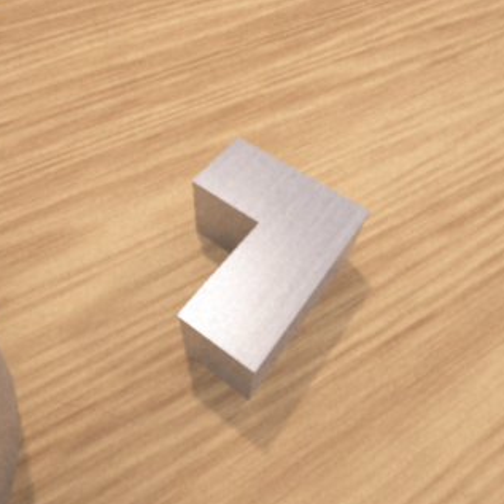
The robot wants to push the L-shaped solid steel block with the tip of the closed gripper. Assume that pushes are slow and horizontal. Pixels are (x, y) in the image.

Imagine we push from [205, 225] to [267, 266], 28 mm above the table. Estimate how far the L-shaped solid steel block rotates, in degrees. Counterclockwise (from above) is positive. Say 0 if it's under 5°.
19
